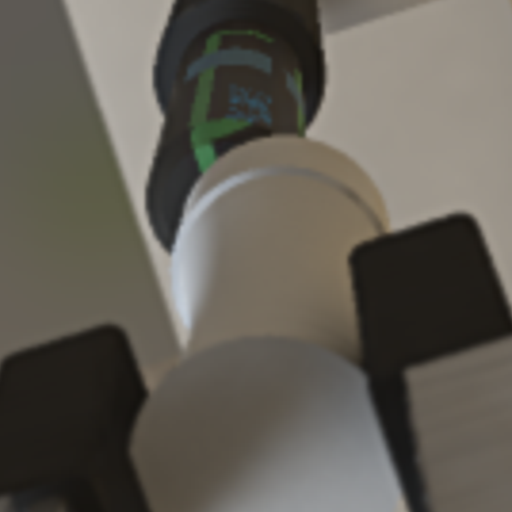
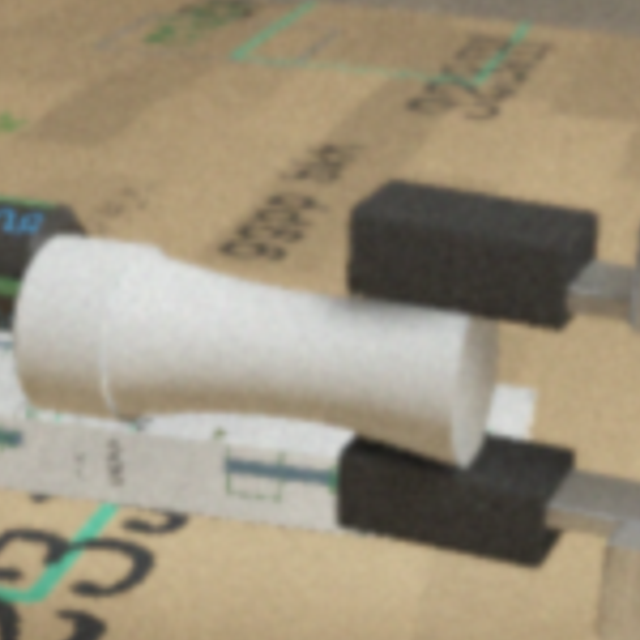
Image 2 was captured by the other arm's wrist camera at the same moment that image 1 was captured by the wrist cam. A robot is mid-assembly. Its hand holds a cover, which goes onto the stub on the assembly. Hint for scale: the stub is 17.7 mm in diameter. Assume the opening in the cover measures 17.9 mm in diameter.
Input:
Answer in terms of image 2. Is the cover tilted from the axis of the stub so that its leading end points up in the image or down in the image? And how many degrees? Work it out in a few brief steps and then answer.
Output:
Leading end at (53, 323)
50 mm back along its center line: (431, 374)
If it were straight, that would be at (431, 387)
The difference has a component of 13.2 px up in the image
At about 8.44 px/mm, that's 13.2 / 8.44 = 1.6 mm
Its rear end leans asin(1.6 / 50) = 2° that way, so its leading end points down in the image
Final answer: Down, 2°
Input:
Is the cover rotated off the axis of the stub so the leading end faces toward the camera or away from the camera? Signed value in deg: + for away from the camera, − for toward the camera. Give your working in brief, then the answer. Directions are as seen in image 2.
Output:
Leading end at (53, 323)
50 mm back along its center line: (431, 374)
If it were straight, that would be at (431, 387)
The difference has a component of 1.3 px toward the camera
At about 2.05 px/mm, that's 1.3 / 2.05 = 0.6 mm
Its rear end leans asin(0.6 / 50) = 1° that way, so its leading end points away from the camera
Final answer: +1
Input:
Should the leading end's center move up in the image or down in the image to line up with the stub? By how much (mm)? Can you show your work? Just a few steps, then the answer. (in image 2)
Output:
Leading end at (53, 323), stub at (67, 274)
Gap along the axis ≈ 0.5 mm
Pushed straight on, it lands at (49, 322)
Its miss has a component of 51.0 px down in the image
Scale that way ≈ 7.87 px/mm
Offset = 51.0 / 7.87 = 6.5 mm
Final answer: Up, 6.5 mm
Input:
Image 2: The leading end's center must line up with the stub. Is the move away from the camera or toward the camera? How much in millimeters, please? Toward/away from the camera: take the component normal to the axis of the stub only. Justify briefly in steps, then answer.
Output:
Image 2: leading end at (53, 323), stub at (67, 274)
Image 1: leading end at (286, 236), stub at (227, 204)
Let g be the gap along the axis, d the offset away from image 2's camera, and s the offset downward in image 2
s ≈ 6.5 mm
In image 2 it looks -0.8 mm out along the axis: 0.91 g + 0.43 d - 0.01 s = -0.8
In image 1 it looks 2.8 mm out along the axis: 0.28 g - 0.96 d - 0.02 s = 2.8
Solving: g = 0.6 mm, d = -2.9 mm
Final answer: Away, 2.9 mm
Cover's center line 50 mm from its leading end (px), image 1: (268, 434)
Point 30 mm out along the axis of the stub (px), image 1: (217, 299)
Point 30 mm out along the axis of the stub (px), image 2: (286, 309)
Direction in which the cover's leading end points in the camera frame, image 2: [-0.96, -0.14, 0.22]
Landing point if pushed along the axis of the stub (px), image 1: (285, 235)
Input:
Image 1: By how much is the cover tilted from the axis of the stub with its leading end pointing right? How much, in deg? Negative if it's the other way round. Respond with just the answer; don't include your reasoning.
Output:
+2
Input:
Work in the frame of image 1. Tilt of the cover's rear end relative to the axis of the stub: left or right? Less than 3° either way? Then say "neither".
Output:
neither
